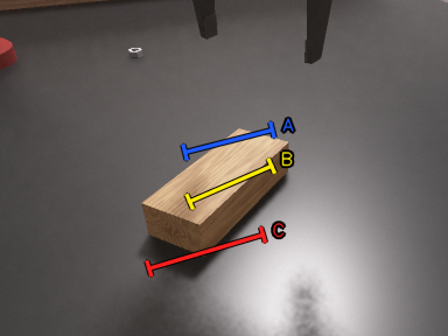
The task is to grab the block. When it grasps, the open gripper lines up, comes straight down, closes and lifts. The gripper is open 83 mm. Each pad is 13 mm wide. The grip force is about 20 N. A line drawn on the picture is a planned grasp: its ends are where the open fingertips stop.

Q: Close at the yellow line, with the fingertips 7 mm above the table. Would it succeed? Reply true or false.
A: false
